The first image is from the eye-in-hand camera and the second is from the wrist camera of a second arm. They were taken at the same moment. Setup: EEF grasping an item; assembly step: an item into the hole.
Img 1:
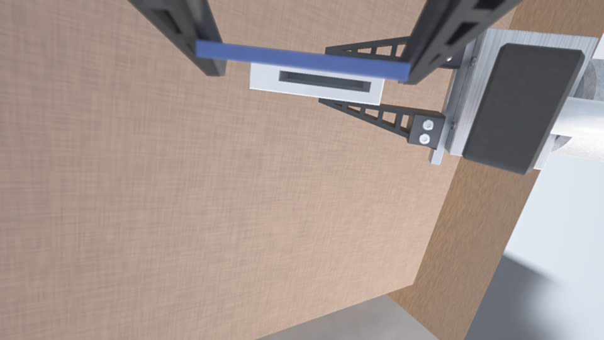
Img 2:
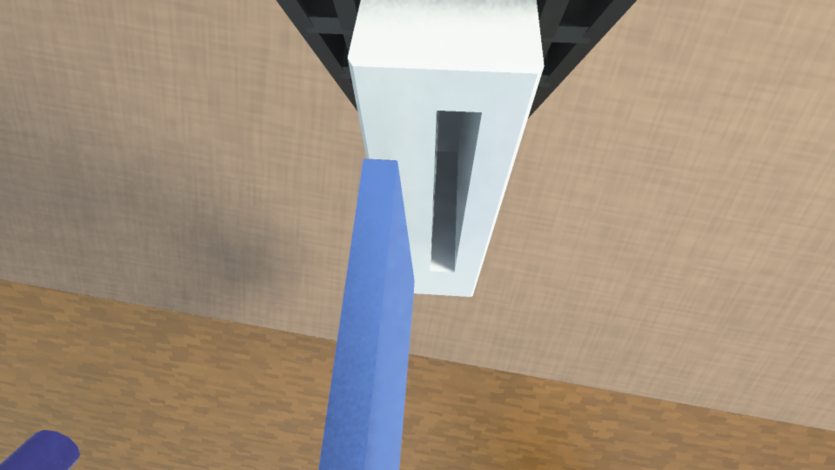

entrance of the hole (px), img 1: [324, 81]
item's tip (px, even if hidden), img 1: [339, 67]
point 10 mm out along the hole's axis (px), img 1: [323, 82]
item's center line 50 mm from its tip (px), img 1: [324, 65]
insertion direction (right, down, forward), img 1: [0.09, -0.34, 0.94]
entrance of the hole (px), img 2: [448, 215]
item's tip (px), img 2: [398, 240]
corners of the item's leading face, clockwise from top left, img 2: [363, 157], [397, 159], [414, 280], [398, 279]
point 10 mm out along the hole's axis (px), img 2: [446, 266]
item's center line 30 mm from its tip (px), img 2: [376, 456]
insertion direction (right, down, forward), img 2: [0.07, -0.88, 0.48]
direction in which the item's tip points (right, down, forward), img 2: [0.08, -0.93, 0.35]
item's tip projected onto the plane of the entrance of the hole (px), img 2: [403, 192]
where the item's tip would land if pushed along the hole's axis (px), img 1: [338, 67]
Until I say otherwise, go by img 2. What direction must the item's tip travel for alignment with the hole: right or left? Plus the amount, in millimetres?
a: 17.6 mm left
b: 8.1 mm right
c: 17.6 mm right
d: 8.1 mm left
b
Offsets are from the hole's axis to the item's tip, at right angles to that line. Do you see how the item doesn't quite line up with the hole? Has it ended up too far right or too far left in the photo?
It's ended up too far left.
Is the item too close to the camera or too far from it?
Too close
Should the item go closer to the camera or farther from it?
Farther
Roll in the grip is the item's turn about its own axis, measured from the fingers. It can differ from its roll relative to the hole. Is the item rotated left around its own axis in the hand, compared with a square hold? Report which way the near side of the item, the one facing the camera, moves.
no
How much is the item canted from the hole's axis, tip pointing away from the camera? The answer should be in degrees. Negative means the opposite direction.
-8
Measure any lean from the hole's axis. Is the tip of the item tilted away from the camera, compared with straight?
No
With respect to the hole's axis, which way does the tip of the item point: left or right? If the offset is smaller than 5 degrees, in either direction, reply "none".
none
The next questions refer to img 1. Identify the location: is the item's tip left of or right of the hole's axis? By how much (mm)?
right, 7.6 mm
